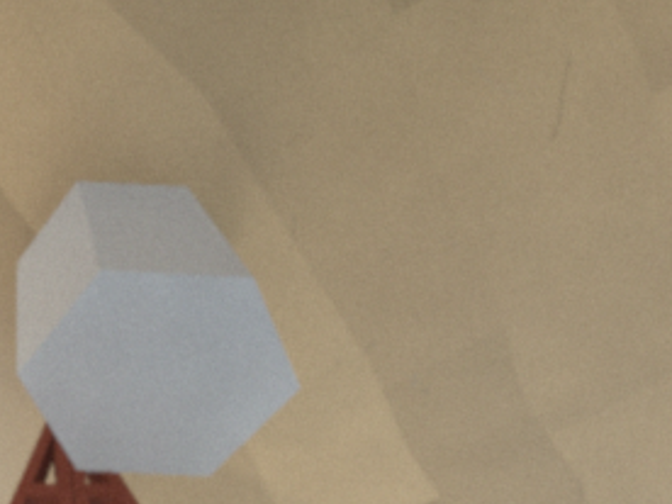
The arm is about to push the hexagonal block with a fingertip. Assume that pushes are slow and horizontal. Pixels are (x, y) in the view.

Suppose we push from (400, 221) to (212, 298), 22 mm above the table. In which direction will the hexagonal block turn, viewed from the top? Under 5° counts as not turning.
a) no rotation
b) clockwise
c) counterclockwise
a
